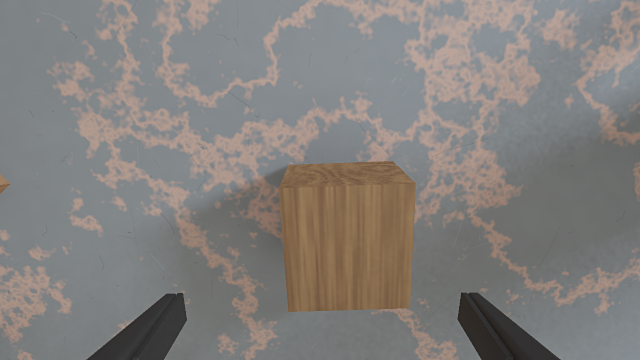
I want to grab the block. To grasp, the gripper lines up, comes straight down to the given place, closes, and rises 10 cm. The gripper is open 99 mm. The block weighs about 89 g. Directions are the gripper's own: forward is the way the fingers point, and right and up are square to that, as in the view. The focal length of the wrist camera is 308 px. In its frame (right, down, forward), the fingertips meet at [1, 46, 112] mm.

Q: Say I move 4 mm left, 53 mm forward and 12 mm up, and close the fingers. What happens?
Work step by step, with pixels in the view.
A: Open fingertips: [218, 217] and [408, 217]
Their height above the table: 16 mm
Way in: clear.
The fingers overlap it by 27 mm from their tips.
Width at the pads: 56 mm
Once gripped, the pads press on it head-on.
Weight: about 89 g
Center of mass: [344, 230], 5 mm horizontally from the middle of where it's gripped
The pads can hold that.
Answer: It's held firmly, and lifts cleanly.
